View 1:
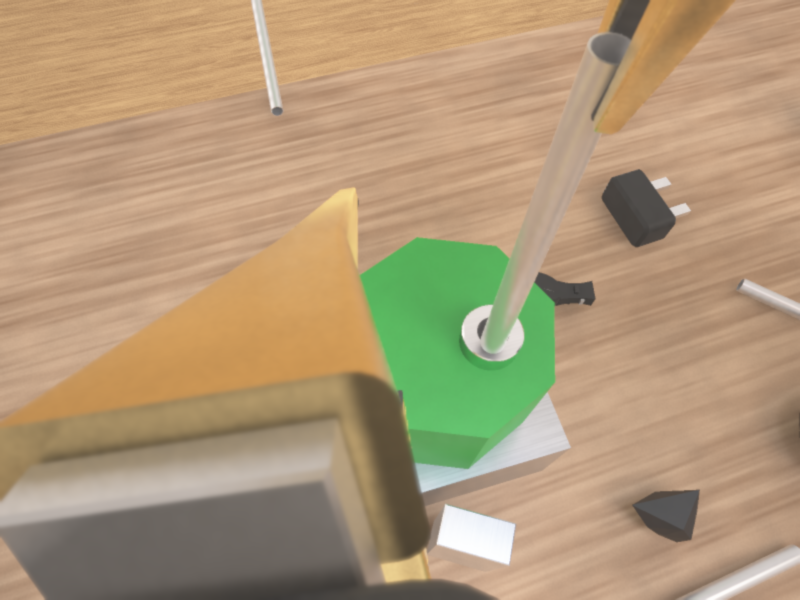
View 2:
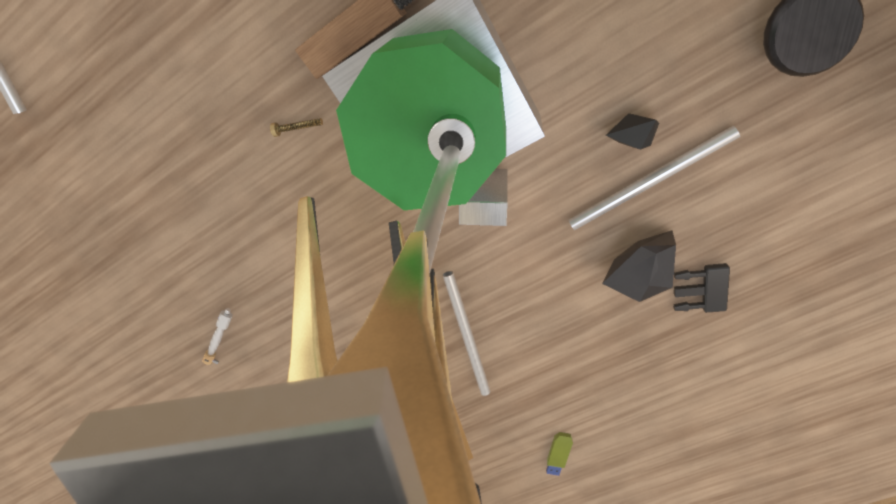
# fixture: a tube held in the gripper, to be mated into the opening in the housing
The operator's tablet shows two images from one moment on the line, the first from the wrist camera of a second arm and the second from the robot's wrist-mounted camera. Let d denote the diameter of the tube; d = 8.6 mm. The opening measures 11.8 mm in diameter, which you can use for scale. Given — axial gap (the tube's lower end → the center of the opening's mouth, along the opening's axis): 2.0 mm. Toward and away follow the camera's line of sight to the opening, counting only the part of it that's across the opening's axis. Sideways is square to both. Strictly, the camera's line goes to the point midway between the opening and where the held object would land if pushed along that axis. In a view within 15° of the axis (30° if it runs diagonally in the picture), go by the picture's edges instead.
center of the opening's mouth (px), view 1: [493, 331]
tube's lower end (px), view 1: [492, 342]
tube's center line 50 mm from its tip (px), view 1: [523, 265]
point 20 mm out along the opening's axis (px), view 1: [503, 306]
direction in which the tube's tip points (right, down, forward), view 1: [-0.03, 0.49, 0.87]
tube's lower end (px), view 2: [451, 154]
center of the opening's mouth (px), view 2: [451, 142]
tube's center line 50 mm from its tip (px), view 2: [439, 190]
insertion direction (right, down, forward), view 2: [0.09, -0.47, 0.88]
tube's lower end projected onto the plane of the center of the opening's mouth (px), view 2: [451, 153]
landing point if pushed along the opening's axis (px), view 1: [491, 344]

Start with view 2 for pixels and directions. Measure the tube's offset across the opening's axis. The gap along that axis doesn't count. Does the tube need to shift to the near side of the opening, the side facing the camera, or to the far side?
near

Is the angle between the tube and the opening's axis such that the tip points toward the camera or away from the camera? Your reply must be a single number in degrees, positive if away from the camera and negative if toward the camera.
2

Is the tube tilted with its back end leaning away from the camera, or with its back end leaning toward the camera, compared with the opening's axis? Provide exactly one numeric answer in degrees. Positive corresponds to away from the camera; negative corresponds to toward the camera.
-2

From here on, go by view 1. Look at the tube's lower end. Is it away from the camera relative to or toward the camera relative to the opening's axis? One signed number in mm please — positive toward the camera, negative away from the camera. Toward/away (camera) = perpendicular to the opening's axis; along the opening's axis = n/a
5

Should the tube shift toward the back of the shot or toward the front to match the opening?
Toward the back
